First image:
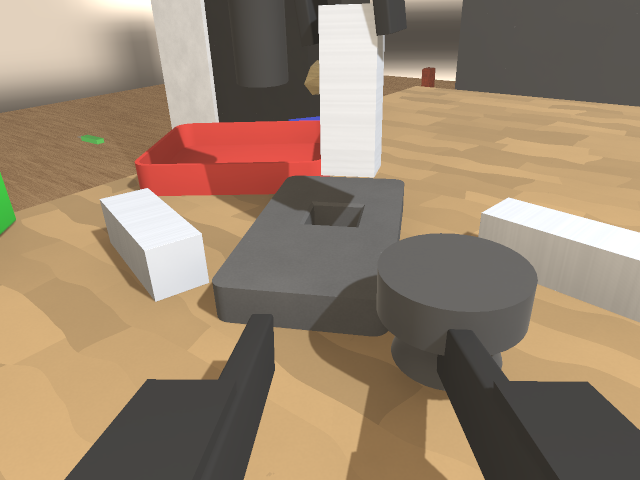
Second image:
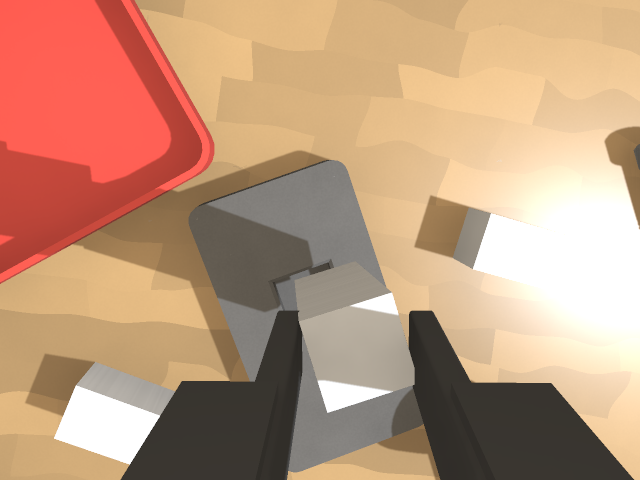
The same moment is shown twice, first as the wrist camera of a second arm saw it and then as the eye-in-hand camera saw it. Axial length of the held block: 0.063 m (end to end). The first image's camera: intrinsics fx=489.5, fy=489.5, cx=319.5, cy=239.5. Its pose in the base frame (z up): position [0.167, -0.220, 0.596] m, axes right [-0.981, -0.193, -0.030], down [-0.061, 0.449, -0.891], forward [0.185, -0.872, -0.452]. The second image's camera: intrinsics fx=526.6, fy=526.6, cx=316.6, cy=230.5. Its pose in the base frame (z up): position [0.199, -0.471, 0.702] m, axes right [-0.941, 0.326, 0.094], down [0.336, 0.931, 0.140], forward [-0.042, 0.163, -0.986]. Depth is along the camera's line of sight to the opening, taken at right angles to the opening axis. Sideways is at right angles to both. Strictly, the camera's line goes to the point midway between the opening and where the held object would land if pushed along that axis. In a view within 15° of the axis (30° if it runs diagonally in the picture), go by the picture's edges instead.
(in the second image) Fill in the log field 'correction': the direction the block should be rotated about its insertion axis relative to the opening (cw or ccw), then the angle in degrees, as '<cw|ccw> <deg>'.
ccw 2.5

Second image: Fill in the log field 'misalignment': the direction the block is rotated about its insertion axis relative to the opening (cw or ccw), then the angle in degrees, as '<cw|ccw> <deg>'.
cw 2.5

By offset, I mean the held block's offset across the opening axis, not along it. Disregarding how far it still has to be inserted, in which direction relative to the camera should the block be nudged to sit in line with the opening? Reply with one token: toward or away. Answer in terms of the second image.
away

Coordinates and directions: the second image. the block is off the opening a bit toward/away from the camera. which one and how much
toward, 2.4 mm

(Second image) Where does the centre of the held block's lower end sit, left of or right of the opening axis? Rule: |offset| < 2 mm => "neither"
Right

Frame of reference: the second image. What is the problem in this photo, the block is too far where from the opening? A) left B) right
B

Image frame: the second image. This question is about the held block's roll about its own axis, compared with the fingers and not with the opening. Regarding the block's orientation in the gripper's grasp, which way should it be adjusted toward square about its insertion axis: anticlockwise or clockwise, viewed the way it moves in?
Clockwise

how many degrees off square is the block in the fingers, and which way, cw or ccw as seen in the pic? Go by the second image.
16.6° ccw

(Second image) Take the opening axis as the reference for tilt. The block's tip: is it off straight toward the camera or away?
Away, by 5.4°.

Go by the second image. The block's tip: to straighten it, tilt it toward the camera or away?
Toward, by 5.4°.
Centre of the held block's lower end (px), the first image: (352,170)
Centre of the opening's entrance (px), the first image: (333,213)
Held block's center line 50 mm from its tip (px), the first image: (352,42)
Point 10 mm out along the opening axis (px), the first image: (333,192)
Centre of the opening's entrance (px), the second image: (310,300)
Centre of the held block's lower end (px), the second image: (334,300)
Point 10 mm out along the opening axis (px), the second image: (312,307)
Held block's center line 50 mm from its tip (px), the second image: (352,338)
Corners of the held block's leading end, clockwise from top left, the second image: (294,280), (355,261), (373,321), (313,340)
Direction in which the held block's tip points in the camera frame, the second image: [-0.06, -0.05, 1.00]
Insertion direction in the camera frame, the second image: [-0.09, -0.14, 0.99]
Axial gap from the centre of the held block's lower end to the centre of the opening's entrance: 19.4 mm
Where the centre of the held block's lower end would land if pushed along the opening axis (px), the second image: (327,286)
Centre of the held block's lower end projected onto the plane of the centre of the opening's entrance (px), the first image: (352,212)

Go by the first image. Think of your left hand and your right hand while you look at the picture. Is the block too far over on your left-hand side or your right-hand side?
It's too far over on the right-hand side.

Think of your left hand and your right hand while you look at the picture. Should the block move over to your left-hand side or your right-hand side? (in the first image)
It should move over to the left-hand side.
